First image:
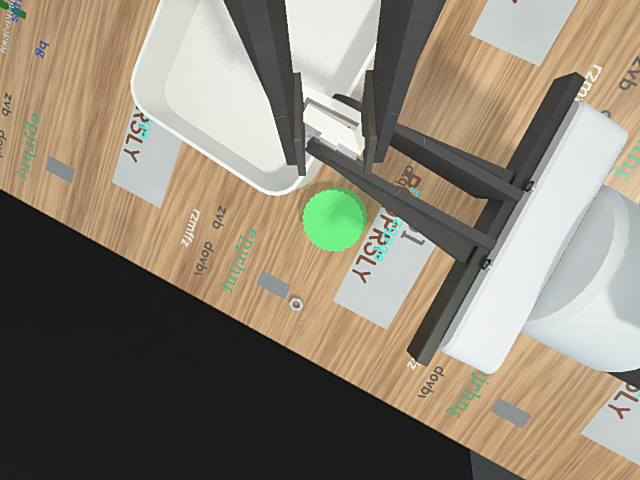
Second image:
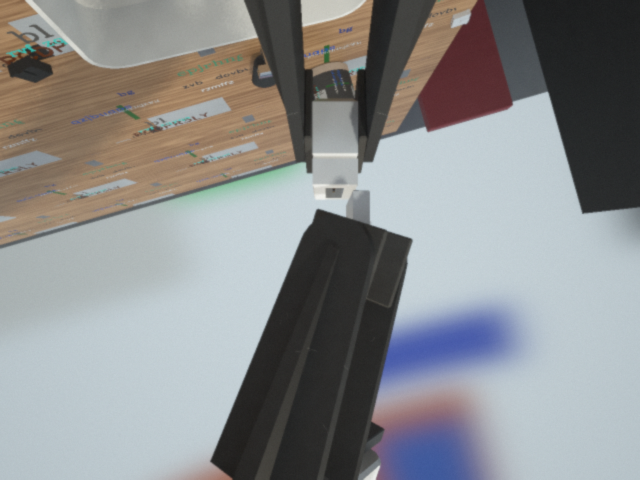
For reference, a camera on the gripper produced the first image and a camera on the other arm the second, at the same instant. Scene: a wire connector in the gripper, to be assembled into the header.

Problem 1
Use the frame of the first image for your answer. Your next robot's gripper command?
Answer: Tilt the wire connector's rear end 3.8 degrees left, pivoting on its leading end. Turn it 2.6 degrees counterclockwise, as seen from its rear end. Move the wire connector 1.4 mm left and 8.0 mm up in the image. Then guide it straight in.
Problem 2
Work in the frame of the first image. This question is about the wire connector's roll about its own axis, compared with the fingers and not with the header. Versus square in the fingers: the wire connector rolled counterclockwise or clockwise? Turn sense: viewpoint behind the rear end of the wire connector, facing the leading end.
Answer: clockwise
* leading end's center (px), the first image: (333, 139)
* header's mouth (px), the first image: (329, 116)
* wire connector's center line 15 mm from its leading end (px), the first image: (334, 130)
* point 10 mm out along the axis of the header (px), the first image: (327, 108)
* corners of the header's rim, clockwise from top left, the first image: (307, 96), (359, 123), (352, 137), (300, 110)
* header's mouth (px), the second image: (334, 193)
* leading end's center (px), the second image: (357, 197)
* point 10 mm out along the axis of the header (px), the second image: (334, 227)
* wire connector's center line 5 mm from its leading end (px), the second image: (357, 215)
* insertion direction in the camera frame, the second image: [0.00, -1.00, 0.03]
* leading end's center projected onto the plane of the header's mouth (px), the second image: (357, 190)
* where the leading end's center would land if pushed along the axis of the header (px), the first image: (333, 141)
